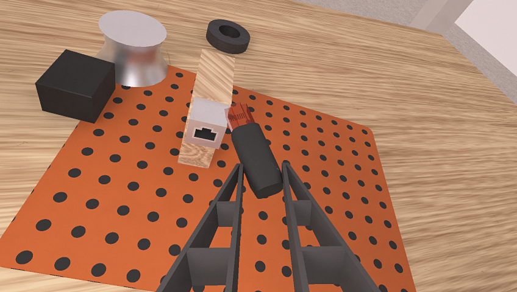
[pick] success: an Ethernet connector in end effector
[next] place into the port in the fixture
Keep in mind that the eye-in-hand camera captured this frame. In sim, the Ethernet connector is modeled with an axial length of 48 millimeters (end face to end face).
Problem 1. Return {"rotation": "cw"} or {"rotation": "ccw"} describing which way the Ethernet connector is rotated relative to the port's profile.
{"rotation": "ccw"}
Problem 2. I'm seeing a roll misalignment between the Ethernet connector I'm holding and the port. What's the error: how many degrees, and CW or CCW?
19° CCW
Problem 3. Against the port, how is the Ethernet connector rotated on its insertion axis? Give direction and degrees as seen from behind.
Anticlockwise 19°
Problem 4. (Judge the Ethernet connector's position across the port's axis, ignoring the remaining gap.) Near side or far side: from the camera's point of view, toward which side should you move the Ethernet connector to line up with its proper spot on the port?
Far side
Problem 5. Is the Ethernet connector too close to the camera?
Yes.
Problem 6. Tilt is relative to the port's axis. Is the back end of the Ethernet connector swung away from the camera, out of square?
Yes
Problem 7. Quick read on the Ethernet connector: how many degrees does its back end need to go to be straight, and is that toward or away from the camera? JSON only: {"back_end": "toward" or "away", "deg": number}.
{"back_end": "toward", "deg": 4}
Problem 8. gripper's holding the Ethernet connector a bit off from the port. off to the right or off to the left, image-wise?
to the right
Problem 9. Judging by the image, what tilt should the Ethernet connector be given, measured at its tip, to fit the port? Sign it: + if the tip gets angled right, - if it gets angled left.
21°
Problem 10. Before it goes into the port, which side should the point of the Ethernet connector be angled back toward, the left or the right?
It should be angled back toward the right.
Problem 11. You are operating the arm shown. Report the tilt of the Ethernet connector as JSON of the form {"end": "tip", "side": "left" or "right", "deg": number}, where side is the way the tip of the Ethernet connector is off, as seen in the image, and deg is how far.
{"end": "tip", "side": "left", "deg": 21}
